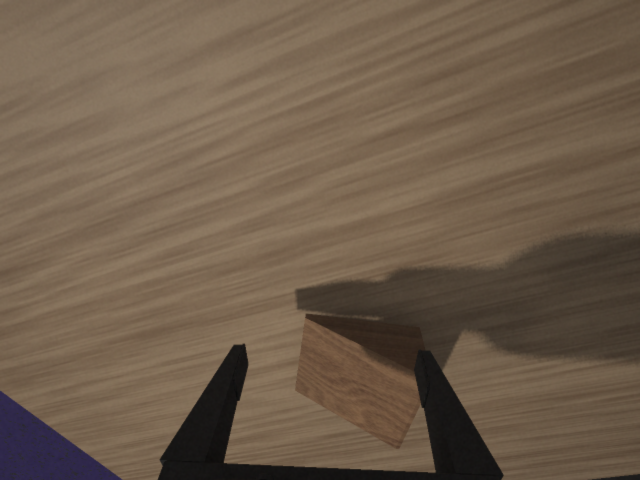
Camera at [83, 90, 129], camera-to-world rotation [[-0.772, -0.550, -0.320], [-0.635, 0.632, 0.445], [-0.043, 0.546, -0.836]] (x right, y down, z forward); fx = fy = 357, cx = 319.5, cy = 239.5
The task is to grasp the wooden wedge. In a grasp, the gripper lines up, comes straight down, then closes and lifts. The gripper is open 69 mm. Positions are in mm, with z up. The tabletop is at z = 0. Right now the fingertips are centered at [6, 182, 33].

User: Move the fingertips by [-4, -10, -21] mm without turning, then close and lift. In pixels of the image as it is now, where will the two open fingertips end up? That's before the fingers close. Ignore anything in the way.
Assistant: [277, 309] and [431, 313]

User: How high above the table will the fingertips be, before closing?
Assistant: 12 mm

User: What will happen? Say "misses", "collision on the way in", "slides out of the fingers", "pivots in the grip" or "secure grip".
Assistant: misses
